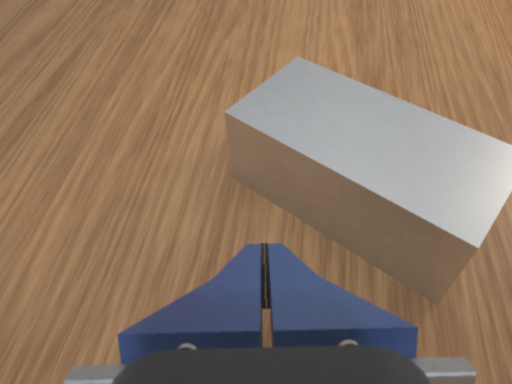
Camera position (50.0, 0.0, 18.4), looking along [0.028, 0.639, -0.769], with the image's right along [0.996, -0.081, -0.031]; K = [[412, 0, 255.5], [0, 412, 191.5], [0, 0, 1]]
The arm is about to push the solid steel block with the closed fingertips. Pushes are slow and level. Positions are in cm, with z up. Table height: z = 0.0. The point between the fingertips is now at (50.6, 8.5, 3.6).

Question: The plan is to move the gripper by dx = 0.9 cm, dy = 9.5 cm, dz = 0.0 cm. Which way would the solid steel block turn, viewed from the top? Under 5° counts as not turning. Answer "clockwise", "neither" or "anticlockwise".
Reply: clockwise

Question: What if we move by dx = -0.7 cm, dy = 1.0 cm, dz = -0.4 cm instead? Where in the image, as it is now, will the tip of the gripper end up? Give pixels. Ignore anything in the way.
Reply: (247, 248)
